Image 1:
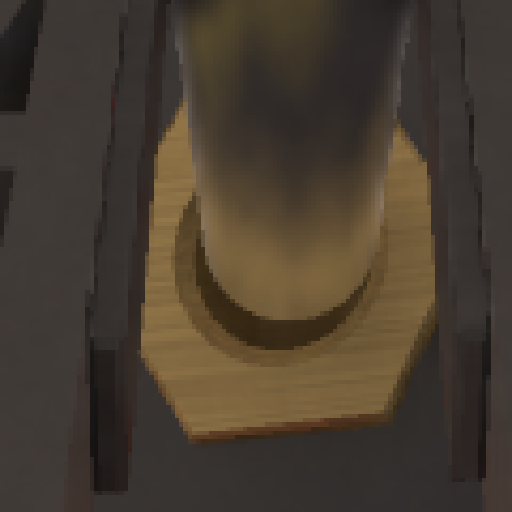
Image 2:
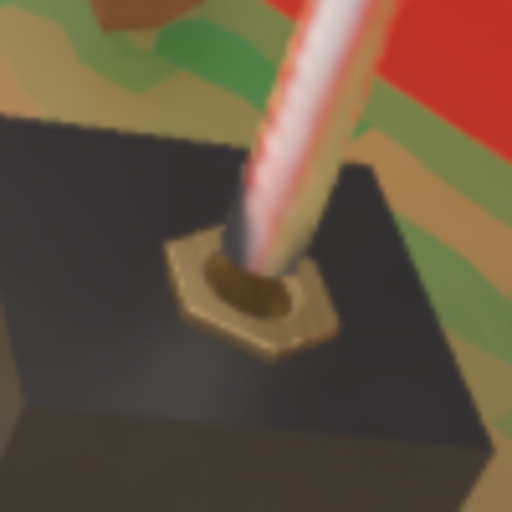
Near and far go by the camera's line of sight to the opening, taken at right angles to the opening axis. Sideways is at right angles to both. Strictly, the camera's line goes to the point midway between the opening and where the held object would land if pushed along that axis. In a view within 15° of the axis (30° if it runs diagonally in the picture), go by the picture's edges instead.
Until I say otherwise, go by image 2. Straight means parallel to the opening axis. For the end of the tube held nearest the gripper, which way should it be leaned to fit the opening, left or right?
right
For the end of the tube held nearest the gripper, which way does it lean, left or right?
left
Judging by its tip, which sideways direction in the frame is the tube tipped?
Right
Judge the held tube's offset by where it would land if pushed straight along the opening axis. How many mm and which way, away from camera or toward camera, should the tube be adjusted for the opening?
1.0 mm toward the camera.
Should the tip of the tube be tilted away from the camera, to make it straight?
Yes
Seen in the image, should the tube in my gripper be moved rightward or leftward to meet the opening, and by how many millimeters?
Rightward, 1.2 mm
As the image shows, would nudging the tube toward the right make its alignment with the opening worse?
No
